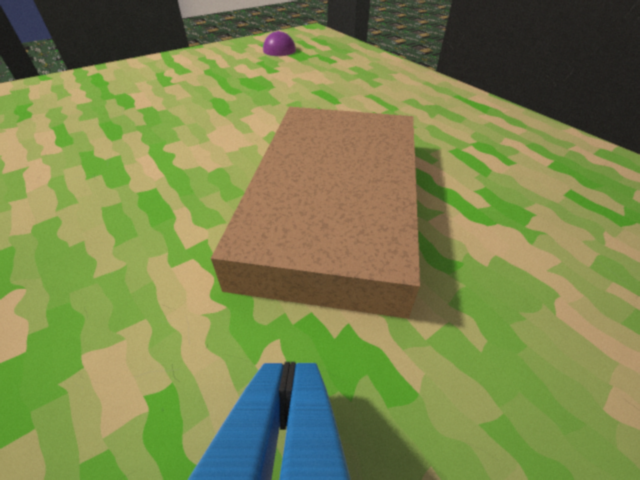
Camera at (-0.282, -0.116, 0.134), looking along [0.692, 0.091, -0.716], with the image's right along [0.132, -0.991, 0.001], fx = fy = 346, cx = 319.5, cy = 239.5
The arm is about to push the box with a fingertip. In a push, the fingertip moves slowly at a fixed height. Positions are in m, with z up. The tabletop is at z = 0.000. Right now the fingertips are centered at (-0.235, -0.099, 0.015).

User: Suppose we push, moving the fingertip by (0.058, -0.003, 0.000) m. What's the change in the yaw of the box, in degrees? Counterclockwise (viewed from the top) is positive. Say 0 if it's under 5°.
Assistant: 0

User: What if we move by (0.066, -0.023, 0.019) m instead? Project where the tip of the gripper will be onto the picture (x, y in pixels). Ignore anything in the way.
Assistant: (369, 217)

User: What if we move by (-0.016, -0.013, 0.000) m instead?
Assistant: (321, 435)

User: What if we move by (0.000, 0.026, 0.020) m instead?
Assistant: (206, 342)
